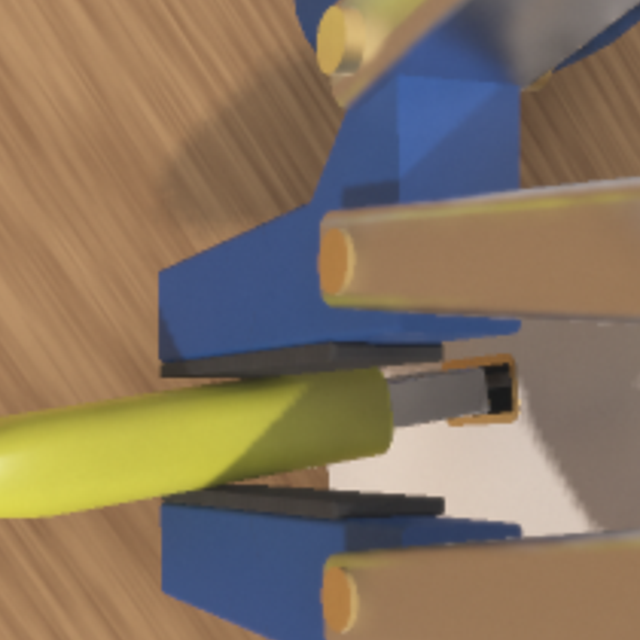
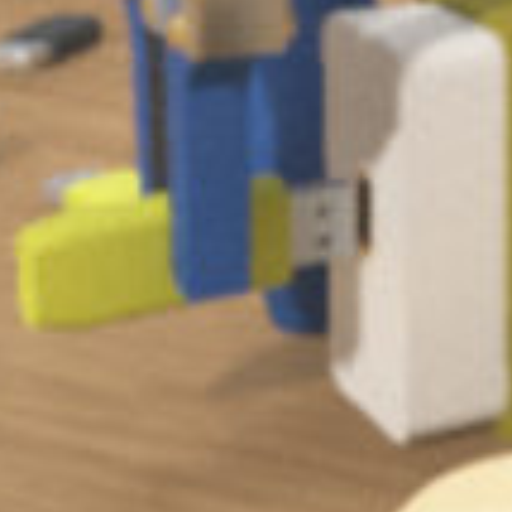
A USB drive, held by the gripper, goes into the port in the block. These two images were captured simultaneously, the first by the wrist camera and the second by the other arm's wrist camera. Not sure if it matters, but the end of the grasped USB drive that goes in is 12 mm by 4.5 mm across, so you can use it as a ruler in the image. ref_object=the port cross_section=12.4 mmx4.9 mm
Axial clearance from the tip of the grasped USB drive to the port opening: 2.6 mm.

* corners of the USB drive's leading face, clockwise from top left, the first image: (423, 371), (485, 366), (491, 412), (429, 413)
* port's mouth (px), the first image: (478, 390)
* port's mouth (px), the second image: (365, 213)
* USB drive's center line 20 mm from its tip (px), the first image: (278, 421)
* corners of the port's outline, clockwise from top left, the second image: (358, 172), (370, 180), (371, 253), (360, 244)
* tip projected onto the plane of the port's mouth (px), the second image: (364, 212)

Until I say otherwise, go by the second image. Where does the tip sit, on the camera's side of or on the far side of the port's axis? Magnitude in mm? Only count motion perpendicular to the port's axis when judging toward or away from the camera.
0.2 mm to the far side
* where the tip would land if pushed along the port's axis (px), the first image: (478, 389)
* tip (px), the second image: (349, 215)

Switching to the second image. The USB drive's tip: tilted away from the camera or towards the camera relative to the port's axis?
away

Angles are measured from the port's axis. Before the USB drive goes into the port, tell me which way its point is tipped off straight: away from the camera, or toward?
Away
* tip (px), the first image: (456, 390)
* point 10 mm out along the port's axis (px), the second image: (306, 222)
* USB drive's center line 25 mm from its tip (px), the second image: (202, 244)
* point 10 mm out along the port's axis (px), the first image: (391, 397)
